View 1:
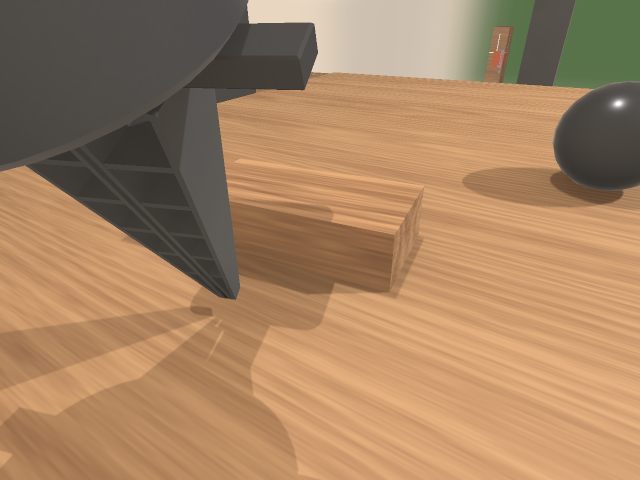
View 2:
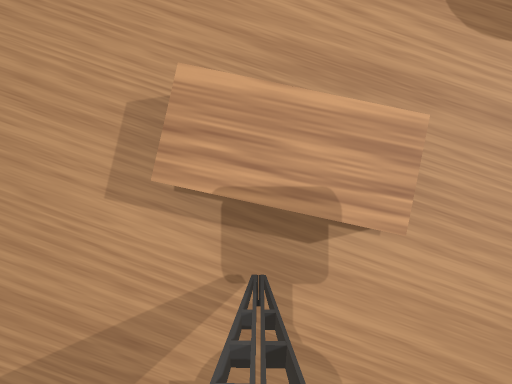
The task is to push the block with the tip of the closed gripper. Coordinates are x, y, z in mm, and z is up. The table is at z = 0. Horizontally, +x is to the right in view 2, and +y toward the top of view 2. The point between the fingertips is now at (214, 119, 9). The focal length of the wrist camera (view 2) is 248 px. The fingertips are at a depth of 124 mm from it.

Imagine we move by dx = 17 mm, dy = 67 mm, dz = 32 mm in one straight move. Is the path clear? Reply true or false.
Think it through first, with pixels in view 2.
Path of the gripper's tip: (258, 279) to (302, 127)
Height above the table: 9 mm to 41 mm
After 37 mm, a finger hits the block at (285, 209).
Answer: false
